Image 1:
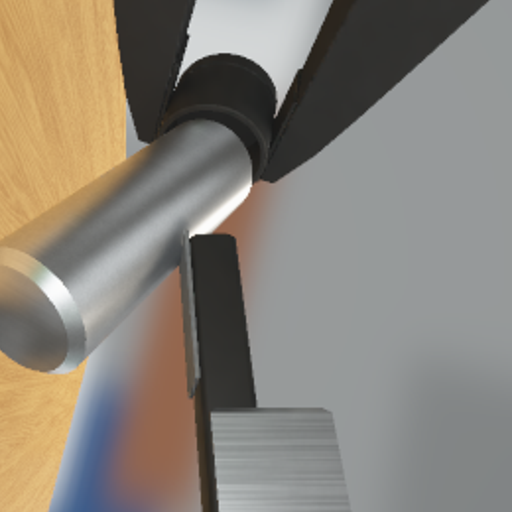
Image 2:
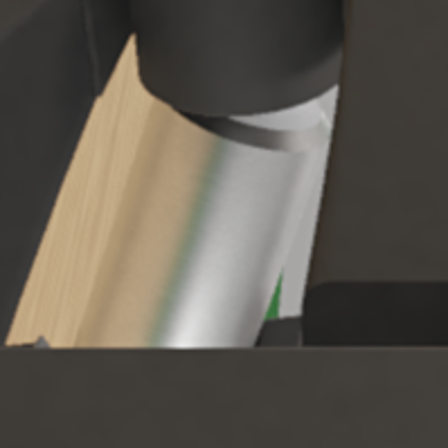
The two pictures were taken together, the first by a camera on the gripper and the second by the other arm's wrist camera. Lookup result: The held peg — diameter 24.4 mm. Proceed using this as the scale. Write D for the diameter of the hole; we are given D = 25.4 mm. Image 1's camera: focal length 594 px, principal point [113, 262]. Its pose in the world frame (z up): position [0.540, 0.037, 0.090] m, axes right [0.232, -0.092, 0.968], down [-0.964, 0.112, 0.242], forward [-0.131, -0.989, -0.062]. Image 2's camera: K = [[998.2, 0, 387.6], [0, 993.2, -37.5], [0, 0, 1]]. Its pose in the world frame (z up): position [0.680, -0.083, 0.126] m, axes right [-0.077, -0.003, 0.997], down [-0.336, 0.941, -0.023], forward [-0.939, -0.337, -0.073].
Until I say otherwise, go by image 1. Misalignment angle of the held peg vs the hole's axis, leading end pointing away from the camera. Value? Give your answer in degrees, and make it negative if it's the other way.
11
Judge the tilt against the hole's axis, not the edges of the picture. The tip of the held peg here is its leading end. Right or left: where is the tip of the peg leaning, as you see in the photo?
right
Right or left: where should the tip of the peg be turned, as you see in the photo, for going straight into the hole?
left
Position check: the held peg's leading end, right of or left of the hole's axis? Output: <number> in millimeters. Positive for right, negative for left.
0.5
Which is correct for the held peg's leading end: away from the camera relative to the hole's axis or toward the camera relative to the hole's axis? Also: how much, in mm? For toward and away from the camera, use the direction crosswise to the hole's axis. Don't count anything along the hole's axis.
Toward, 0.1 mm
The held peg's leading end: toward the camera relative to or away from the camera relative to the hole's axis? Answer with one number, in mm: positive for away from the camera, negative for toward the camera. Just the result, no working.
-0.1
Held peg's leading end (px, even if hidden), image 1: [208, 165]
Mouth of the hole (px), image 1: [209, 154]
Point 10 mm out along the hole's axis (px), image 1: [202, 179]
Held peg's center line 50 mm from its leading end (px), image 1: [92, 259]
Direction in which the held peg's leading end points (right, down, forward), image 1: [0.54, -0.46, 0.70]
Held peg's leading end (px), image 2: [250, 92]
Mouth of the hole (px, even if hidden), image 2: [245, 63]
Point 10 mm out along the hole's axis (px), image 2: [249, 127]
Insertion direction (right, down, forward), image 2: [0.00, -0.92, -0.38]
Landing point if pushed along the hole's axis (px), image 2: [249, 63]
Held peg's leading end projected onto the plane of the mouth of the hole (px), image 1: [211, 154]
